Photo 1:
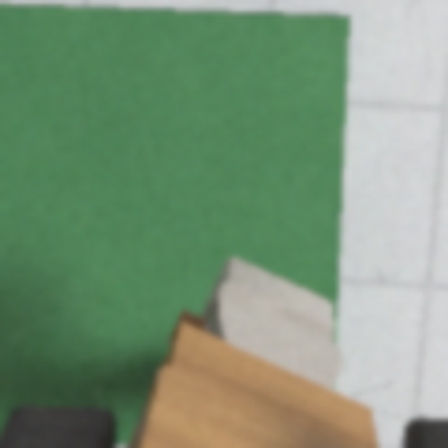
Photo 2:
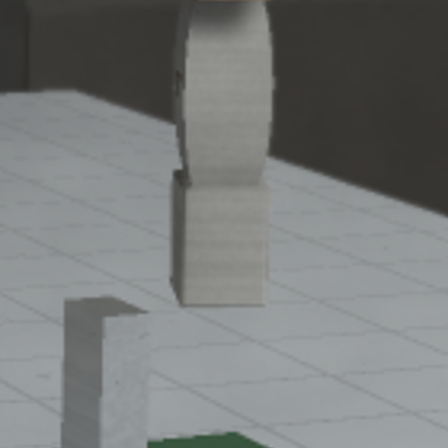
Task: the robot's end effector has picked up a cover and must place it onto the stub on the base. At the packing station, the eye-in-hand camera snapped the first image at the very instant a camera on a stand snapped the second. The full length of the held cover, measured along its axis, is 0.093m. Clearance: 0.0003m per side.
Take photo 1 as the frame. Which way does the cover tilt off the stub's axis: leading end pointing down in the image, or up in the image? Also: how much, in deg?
Up, 1°
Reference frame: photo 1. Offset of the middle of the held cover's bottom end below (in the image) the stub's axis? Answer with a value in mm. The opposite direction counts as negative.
-15
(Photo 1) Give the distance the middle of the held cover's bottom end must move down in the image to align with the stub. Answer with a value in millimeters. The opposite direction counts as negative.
+15
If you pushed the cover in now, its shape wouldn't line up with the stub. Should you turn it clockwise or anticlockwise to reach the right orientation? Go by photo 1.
Turn it anticlockwise.
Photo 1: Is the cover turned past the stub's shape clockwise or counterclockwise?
clockwise
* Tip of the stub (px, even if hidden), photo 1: (245, 419)
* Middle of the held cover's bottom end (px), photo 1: (263, 315)
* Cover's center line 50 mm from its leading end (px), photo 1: (260, 426)
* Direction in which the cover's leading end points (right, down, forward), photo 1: [-0.01, -0.32, 0.95]
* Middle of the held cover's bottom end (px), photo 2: (217, 296)
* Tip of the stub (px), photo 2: (107, 306)
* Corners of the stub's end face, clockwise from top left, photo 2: (64, 299), (111, 295), (151, 313), (103, 317)
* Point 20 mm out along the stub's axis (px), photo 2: (112, 154)
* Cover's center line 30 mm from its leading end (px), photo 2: (222, 68)
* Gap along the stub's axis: 1 mm
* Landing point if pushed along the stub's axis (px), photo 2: (217, 301)
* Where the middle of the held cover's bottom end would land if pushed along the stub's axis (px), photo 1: (263, 314)
